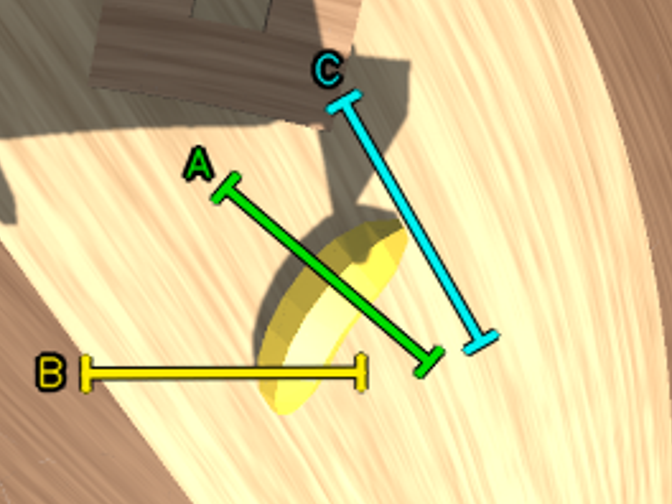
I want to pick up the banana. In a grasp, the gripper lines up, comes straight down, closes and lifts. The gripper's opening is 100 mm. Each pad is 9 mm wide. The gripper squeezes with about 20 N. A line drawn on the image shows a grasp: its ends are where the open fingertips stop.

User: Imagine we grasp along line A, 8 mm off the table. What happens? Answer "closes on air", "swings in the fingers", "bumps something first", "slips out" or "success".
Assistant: success
